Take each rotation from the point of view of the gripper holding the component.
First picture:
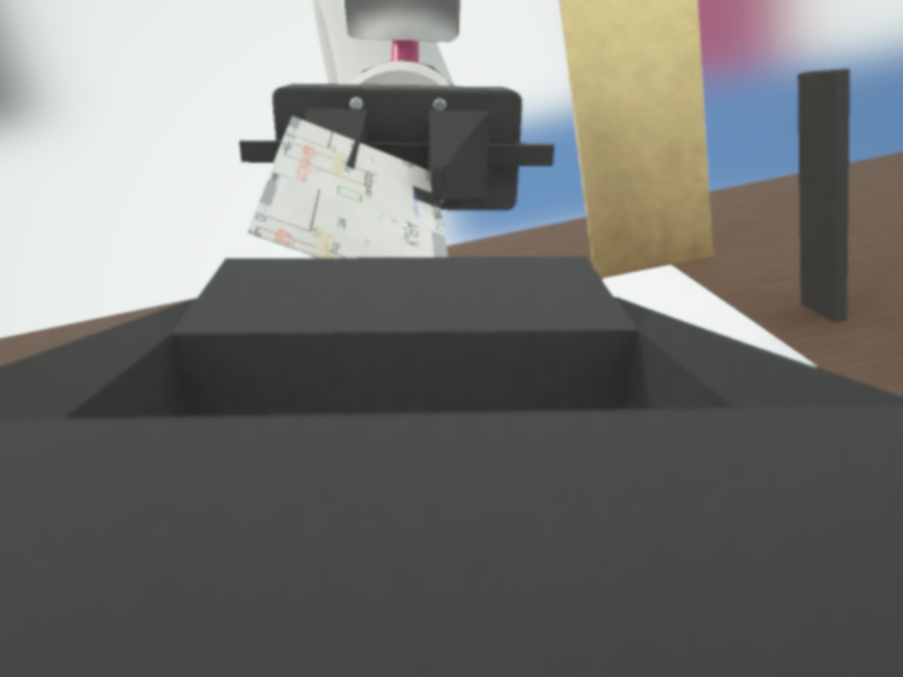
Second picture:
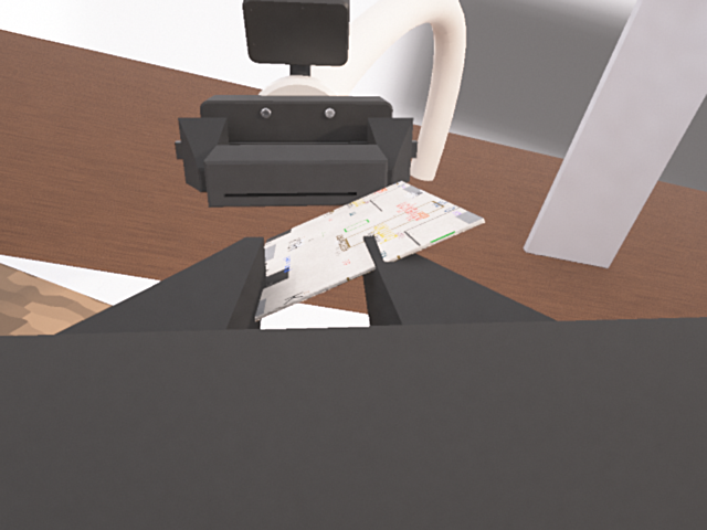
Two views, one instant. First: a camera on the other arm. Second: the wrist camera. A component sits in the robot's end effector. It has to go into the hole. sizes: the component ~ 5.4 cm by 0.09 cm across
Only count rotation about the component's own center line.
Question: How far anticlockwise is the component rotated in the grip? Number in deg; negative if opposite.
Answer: 22.8
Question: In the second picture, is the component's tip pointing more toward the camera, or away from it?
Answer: away
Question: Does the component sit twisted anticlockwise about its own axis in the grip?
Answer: yes
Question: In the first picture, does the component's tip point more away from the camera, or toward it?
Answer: toward
